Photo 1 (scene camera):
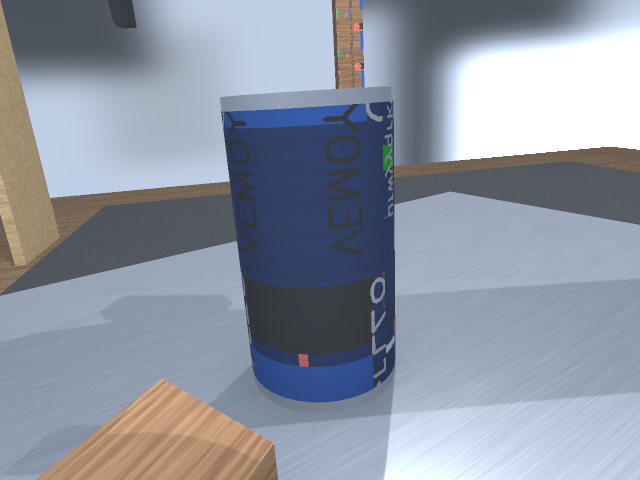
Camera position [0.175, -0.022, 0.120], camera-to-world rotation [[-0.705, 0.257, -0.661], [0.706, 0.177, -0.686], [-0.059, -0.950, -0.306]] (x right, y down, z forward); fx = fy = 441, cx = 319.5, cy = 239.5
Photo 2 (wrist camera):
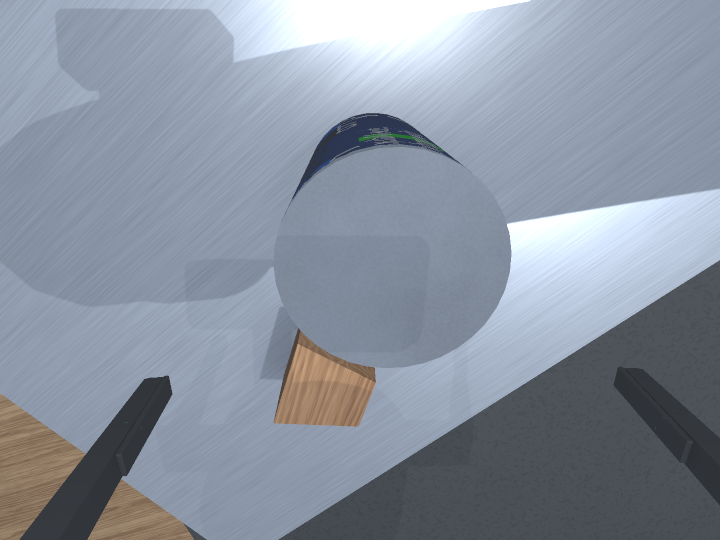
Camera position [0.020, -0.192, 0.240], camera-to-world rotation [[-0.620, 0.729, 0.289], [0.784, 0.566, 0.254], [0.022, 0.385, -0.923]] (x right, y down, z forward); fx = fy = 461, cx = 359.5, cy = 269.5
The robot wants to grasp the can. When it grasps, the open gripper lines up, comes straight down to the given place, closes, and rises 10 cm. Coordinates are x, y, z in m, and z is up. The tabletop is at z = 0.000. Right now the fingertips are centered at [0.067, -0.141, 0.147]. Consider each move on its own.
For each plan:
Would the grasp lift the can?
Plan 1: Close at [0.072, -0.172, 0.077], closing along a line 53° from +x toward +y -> No.
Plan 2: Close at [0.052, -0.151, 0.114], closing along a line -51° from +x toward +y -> Yes.
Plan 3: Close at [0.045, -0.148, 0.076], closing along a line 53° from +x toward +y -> Yes.
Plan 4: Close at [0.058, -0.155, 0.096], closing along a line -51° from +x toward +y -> Yes.
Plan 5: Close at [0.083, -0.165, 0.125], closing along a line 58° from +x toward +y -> No.
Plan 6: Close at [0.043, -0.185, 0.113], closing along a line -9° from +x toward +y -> No.
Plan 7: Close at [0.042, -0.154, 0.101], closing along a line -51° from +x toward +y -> Yes.
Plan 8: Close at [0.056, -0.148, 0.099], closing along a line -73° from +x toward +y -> Yes.
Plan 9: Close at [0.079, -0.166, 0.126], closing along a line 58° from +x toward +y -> No.
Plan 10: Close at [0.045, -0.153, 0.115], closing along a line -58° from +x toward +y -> Yes.
